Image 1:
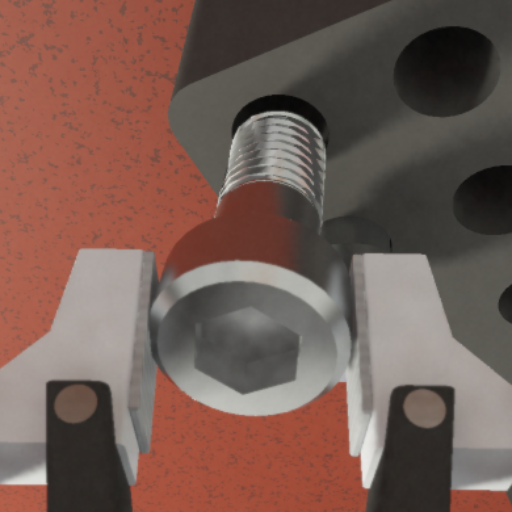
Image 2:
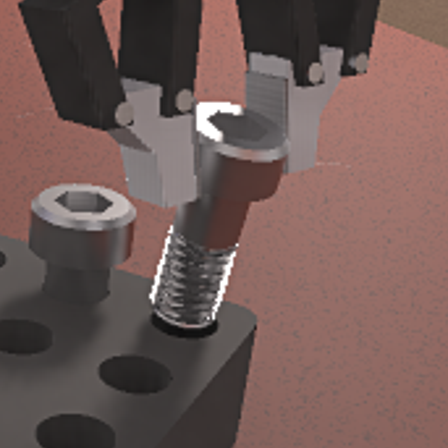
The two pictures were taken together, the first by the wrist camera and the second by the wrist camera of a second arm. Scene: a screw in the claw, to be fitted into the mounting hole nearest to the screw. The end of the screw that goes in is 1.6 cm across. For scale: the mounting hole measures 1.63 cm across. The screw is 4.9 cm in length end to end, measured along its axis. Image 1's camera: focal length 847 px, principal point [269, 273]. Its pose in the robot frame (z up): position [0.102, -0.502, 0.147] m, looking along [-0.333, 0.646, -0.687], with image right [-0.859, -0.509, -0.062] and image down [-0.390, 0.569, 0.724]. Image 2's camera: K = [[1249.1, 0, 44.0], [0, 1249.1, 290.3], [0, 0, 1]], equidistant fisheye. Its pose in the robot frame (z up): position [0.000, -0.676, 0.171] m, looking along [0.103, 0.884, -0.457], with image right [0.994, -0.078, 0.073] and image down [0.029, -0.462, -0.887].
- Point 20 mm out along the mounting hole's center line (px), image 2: [195, 244]
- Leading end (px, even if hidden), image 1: [279, 151]

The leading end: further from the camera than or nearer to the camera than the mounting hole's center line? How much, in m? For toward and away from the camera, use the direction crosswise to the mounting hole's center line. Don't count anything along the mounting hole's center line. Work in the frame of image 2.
Further, 0.0011 m
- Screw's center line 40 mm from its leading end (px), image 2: [226, 162]
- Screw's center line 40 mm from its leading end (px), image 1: [254, 303]
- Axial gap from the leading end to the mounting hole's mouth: 0.0023 m
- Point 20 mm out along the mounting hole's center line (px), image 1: [273, 217]

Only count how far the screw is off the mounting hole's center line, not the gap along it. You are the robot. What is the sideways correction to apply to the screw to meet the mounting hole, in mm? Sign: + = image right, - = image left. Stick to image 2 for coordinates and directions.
+1.1 mm
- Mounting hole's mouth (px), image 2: [184, 321]
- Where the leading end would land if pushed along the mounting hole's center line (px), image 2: [180, 319]
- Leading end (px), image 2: [181, 310]

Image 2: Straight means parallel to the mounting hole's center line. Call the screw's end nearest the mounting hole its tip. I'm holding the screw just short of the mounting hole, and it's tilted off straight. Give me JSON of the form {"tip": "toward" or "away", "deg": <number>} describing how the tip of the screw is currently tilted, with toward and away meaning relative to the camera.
{"tip": "away", "deg": 6}

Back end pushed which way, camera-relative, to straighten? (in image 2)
Away from the camera.
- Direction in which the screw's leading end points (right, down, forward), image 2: [-0.19, 0.81, 0.55]
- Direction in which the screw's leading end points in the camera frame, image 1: [0.09, -0.60, 0.79]
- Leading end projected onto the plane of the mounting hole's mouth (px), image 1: [280, 142]

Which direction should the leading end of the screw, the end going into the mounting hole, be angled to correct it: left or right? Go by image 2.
right
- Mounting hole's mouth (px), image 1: [280, 135]

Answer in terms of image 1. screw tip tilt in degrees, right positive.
2

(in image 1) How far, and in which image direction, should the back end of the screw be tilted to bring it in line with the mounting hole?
2° to the right
